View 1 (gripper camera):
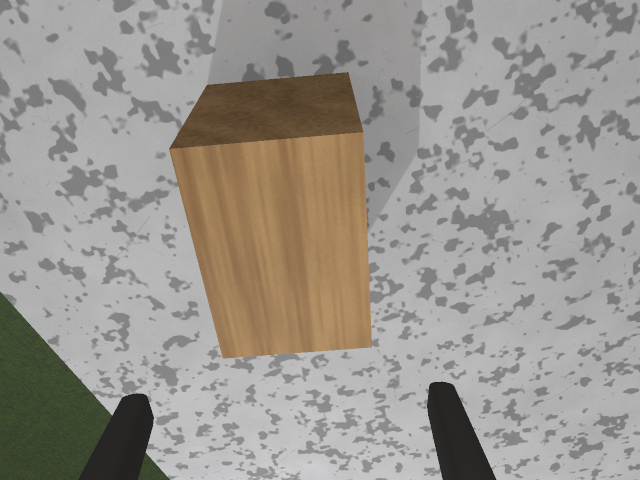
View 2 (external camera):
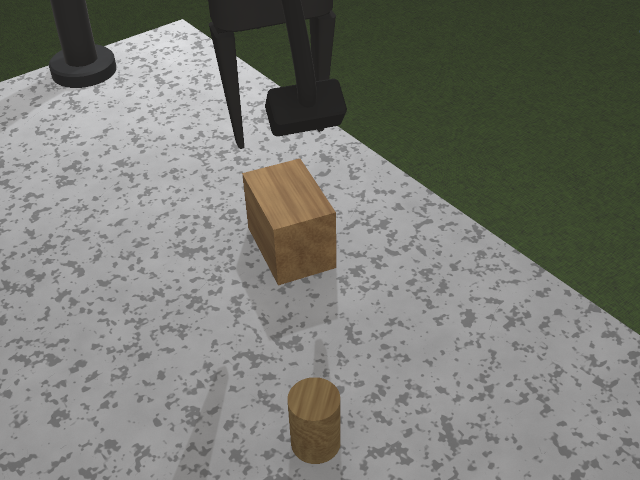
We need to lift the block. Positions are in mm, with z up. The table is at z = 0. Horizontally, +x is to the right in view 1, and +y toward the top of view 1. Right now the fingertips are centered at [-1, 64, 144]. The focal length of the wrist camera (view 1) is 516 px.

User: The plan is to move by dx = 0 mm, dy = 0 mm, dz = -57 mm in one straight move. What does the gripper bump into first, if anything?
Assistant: Nothing

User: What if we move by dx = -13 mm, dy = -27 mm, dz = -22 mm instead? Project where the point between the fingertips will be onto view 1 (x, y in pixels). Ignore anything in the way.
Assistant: [254, 404]

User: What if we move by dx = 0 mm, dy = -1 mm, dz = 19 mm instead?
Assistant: [286, 473]
